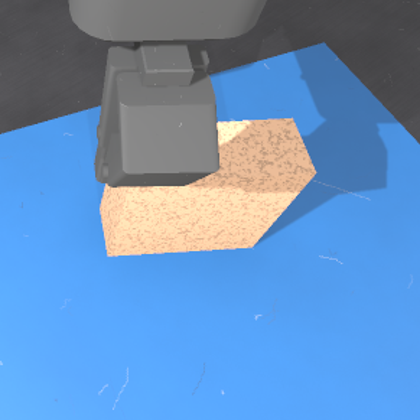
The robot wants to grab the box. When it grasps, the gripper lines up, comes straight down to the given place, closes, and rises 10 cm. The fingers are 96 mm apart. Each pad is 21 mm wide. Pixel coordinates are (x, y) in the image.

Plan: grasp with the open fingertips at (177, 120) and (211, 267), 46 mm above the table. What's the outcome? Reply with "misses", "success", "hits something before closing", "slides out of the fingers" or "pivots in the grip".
success
